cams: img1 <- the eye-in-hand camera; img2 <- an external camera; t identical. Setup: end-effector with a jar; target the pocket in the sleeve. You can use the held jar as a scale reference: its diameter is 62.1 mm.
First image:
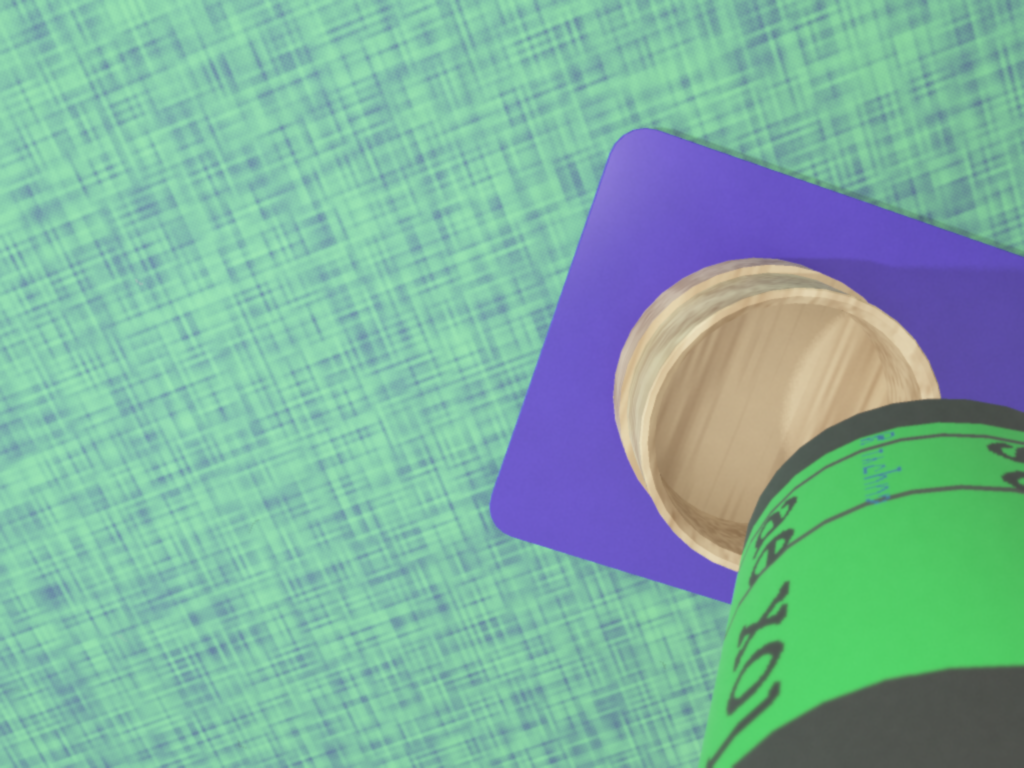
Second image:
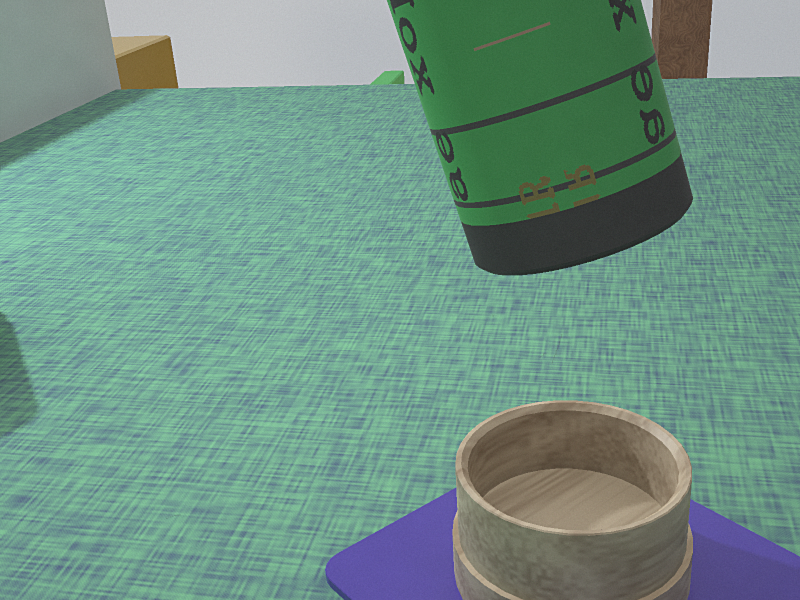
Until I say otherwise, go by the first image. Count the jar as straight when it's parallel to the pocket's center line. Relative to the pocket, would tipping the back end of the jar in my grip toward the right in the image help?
Yes
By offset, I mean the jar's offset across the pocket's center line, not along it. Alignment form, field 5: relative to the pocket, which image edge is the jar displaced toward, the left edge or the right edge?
Right edge
